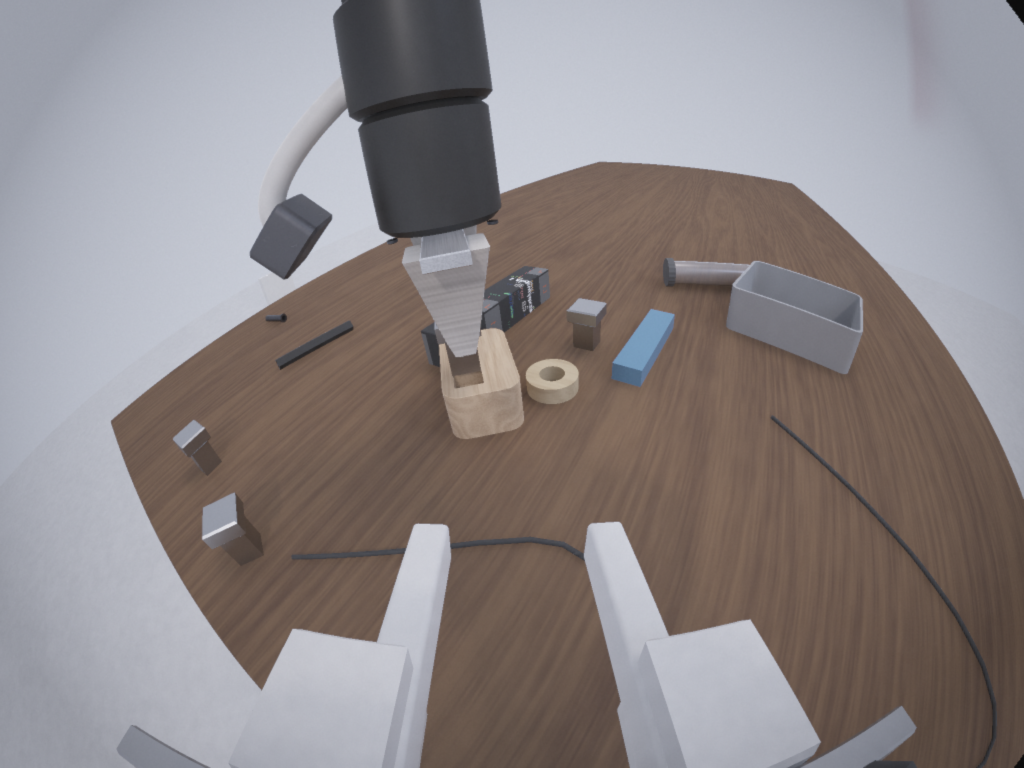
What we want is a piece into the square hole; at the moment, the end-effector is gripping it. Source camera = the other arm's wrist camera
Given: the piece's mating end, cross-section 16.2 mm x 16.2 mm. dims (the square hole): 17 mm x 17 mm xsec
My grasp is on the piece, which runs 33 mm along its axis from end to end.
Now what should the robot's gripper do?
It's lined up and straight, so guide it straight in.
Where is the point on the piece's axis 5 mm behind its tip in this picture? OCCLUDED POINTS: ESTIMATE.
(464, 358)
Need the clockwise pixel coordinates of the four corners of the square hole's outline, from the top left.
(452, 372), (480, 366), (484, 383), (454, 388)
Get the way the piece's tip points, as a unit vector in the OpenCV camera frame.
[0.12, 0.79, 0.60]
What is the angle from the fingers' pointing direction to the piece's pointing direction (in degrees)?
0°
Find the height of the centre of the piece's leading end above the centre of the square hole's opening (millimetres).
8.1 mm
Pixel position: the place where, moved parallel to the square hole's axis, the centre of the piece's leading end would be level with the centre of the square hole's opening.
(468, 377)
